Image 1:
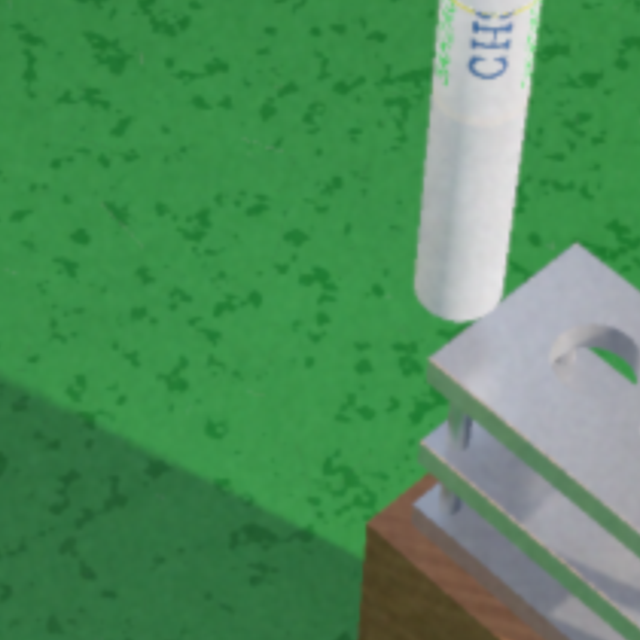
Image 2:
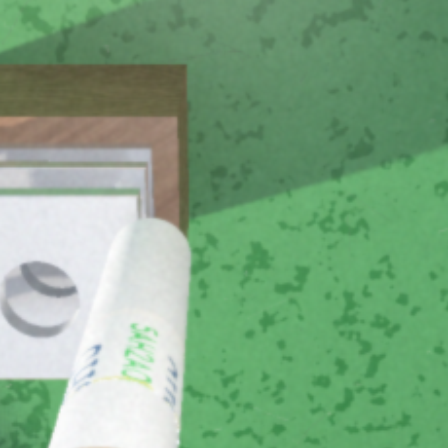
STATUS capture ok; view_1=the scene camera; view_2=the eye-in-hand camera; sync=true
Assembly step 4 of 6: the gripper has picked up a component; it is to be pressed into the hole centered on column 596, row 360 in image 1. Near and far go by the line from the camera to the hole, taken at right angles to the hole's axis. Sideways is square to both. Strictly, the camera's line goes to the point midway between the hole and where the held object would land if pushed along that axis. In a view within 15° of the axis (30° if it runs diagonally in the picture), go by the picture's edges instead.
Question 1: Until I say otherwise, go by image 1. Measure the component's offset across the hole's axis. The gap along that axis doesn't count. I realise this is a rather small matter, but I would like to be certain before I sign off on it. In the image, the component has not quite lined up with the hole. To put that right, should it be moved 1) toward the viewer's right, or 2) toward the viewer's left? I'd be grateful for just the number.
1
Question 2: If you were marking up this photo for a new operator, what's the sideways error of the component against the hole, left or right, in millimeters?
Left, 29 mm
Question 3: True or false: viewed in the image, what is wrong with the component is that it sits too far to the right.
False
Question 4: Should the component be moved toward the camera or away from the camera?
toward the camera
